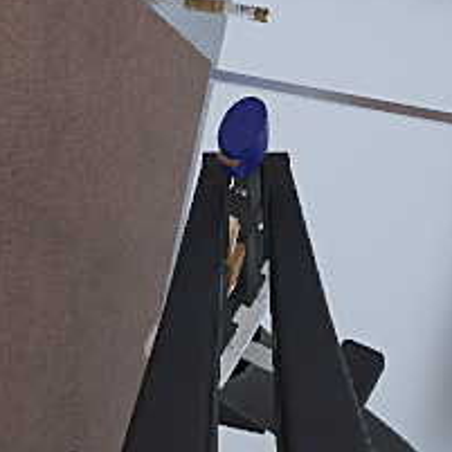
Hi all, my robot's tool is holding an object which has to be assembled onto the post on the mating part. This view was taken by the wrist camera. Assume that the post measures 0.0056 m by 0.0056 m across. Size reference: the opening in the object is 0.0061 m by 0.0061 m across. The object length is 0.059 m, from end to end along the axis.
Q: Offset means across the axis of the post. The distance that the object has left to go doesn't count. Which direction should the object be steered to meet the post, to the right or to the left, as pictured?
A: It should be steered to the left.

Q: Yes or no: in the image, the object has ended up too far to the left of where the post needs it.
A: No

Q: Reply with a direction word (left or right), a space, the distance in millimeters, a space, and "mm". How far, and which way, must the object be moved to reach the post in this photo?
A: left 4.9 mm

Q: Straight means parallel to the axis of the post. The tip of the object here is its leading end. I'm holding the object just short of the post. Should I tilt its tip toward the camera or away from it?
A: Toward the camera.

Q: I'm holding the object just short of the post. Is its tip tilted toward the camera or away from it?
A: Away from the camera.

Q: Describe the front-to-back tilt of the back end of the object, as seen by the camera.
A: Leaning toward the camera

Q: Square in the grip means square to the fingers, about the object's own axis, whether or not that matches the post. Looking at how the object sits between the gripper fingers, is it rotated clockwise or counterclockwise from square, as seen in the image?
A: Clockwise

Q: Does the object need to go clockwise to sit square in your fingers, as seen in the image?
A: No

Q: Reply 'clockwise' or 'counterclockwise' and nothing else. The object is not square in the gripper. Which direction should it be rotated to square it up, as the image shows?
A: counterclockwise

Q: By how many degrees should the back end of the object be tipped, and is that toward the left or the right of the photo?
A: 6°, toward the right.

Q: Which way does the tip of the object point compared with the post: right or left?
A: Right

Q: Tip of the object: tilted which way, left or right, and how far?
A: 6° to the right
